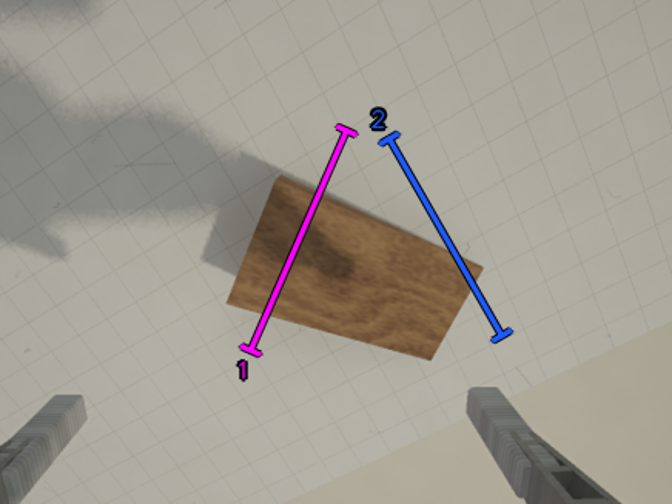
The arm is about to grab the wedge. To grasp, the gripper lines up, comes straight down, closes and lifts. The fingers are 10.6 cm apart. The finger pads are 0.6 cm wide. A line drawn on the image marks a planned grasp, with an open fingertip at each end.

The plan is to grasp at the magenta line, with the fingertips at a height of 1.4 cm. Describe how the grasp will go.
It's held firmly, and lifts cleanly.
